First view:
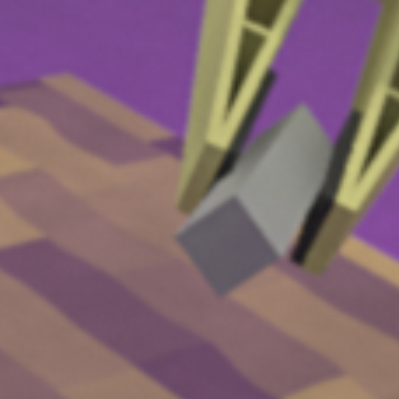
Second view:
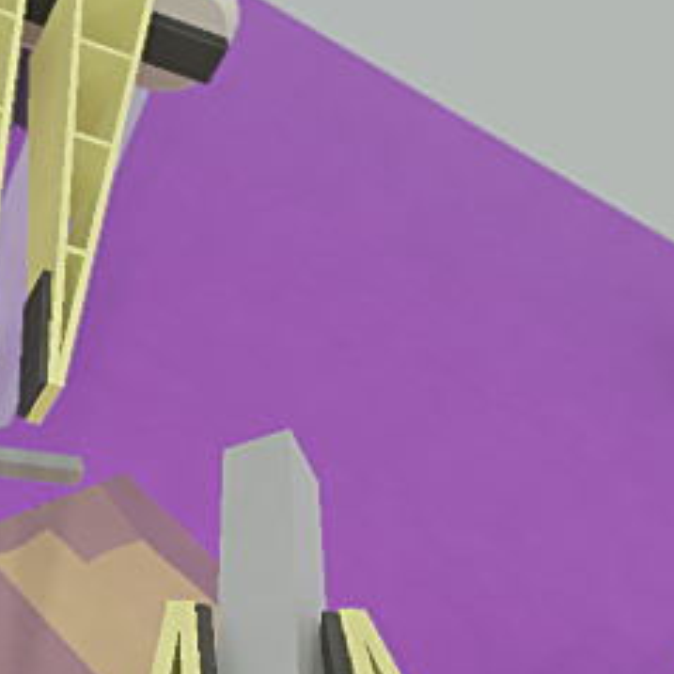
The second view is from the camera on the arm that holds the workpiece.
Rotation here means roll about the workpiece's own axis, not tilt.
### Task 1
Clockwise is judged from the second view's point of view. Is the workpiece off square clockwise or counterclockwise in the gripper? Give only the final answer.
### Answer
counterclockwise

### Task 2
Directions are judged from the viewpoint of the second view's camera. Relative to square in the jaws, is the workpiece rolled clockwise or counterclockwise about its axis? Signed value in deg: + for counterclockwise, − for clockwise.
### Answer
29
